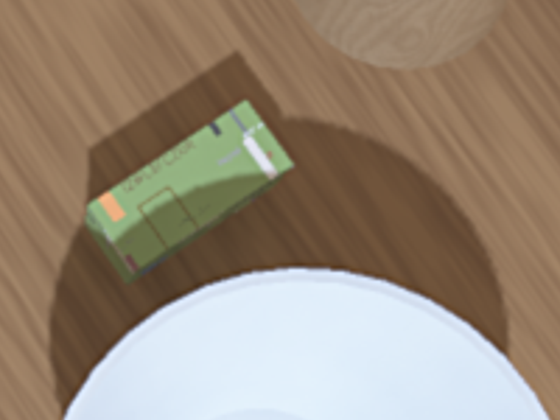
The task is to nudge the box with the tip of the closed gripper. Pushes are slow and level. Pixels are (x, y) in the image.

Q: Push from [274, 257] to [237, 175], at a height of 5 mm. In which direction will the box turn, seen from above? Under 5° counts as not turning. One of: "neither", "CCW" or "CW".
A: CCW
